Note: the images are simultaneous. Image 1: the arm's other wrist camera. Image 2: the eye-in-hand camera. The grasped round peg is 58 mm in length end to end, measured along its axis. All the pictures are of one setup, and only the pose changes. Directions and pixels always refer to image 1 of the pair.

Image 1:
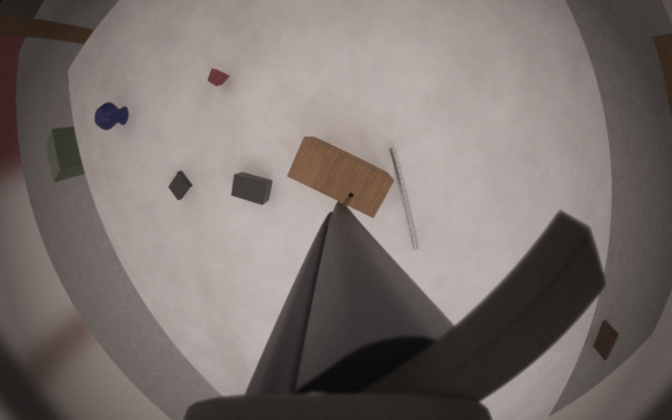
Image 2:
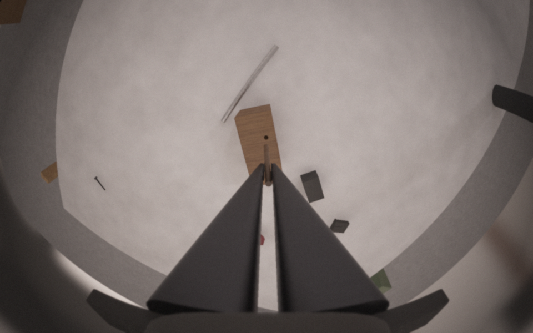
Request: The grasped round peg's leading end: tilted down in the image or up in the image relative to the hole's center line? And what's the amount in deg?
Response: Down, 1 deg
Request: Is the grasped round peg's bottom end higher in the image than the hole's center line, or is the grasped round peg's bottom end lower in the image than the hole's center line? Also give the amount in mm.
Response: Higher, 1.0 mm
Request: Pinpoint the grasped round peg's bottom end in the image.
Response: [347, 199]

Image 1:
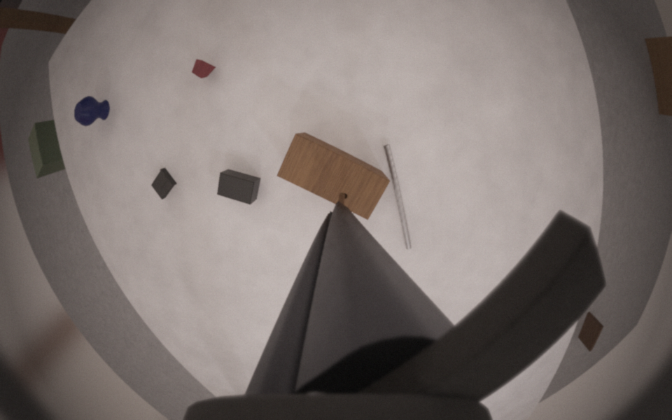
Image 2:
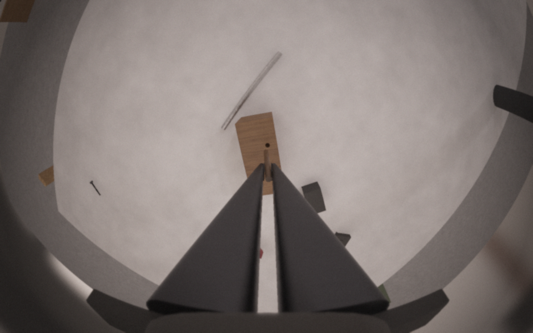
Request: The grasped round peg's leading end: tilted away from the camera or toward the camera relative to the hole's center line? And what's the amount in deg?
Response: Toward, 2 deg
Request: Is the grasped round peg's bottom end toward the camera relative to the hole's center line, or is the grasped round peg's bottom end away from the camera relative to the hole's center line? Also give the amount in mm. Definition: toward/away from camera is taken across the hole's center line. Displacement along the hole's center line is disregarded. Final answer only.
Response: Toward, 3.1 mm
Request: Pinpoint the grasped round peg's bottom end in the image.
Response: [341, 195]

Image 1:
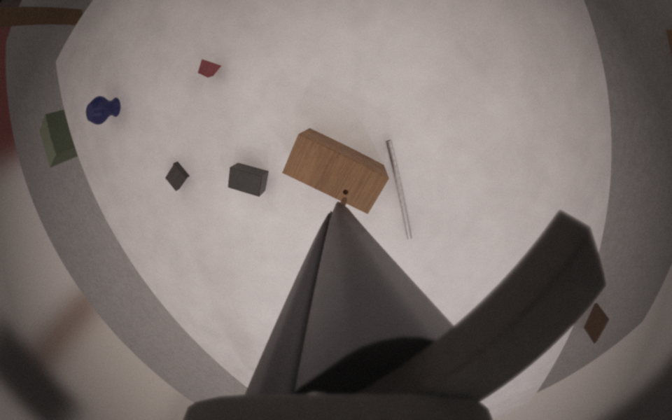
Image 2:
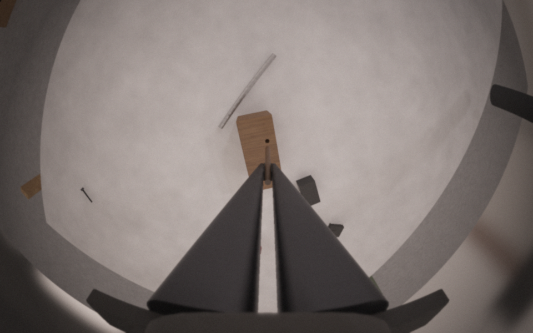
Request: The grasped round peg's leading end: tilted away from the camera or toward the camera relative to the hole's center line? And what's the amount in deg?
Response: Away, 9 deg
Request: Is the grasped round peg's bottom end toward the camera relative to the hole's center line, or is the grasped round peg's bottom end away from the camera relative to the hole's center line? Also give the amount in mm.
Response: Toward, 2.1 mm
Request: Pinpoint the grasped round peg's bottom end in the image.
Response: [344, 199]

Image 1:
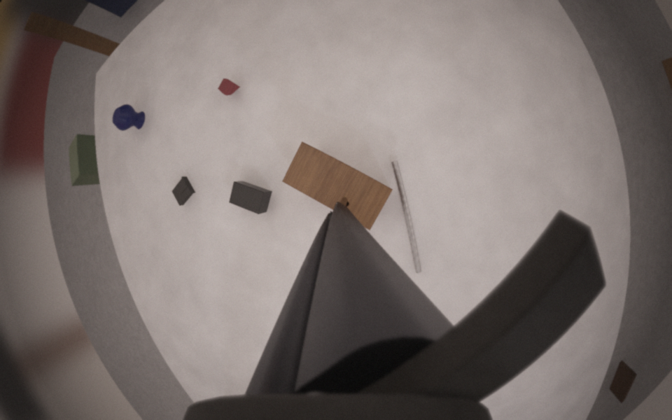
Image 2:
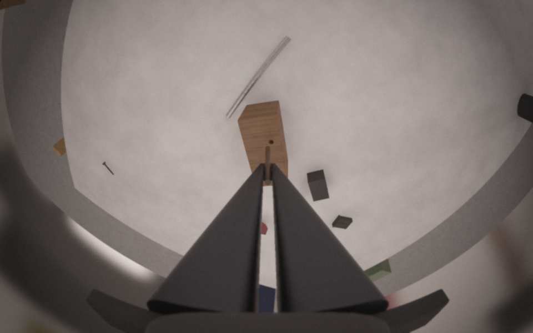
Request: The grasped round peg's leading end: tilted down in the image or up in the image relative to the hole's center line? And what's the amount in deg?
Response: Up, 9 deg
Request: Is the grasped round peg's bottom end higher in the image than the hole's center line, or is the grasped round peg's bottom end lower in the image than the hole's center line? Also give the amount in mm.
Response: Higher, 3.6 mm
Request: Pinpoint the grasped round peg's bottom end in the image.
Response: [344, 199]

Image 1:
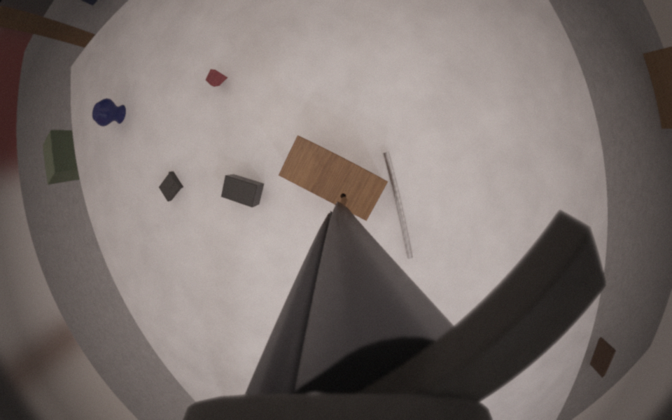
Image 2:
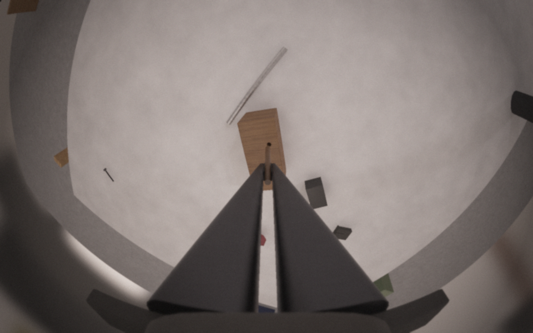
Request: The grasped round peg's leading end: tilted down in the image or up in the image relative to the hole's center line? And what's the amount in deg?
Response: Up, 5 deg
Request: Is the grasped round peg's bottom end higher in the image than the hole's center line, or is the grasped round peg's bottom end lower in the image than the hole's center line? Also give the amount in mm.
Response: Lower, 1.1 mm
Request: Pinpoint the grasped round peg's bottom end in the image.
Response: [344, 199]

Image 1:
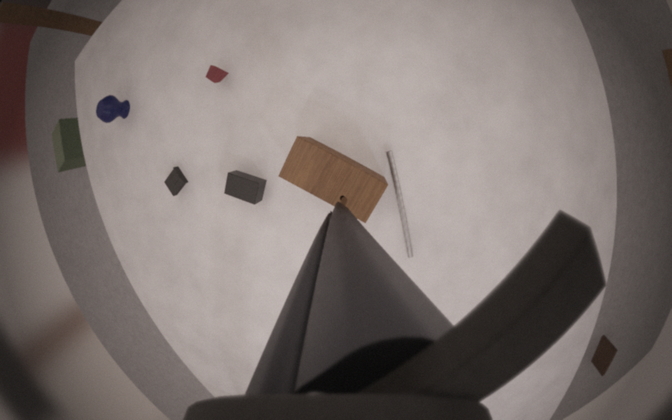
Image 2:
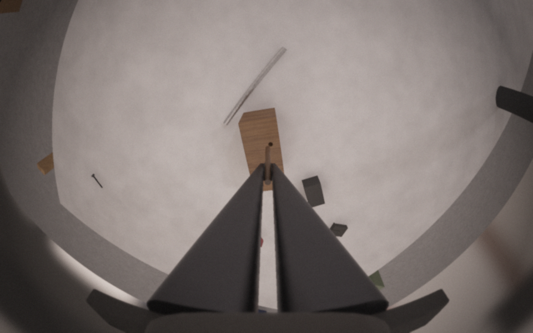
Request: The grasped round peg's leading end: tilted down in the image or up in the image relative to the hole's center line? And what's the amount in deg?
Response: 0 deg
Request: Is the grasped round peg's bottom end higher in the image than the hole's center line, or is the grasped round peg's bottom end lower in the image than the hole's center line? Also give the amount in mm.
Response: Higher, 1.5 mm
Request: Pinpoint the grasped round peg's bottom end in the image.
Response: [344, 199]
